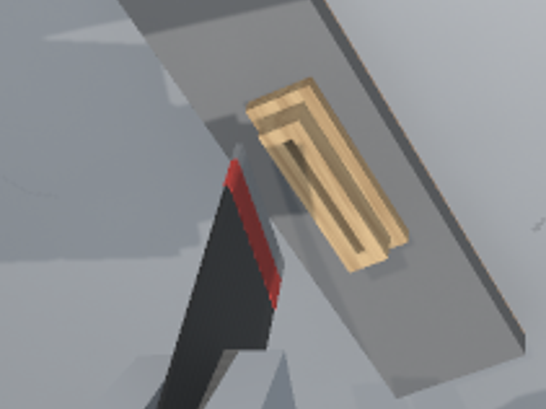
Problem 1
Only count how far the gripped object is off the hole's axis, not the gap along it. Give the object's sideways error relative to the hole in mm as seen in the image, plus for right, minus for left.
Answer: -8.6 mm
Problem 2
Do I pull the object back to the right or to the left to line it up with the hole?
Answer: right
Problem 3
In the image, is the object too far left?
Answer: Yes
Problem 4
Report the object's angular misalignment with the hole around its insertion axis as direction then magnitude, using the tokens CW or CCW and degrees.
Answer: CW 14
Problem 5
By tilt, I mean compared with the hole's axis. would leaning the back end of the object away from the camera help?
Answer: yes
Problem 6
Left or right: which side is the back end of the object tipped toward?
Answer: Right
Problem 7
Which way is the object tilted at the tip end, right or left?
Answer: Left
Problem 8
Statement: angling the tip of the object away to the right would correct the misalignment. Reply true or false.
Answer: true
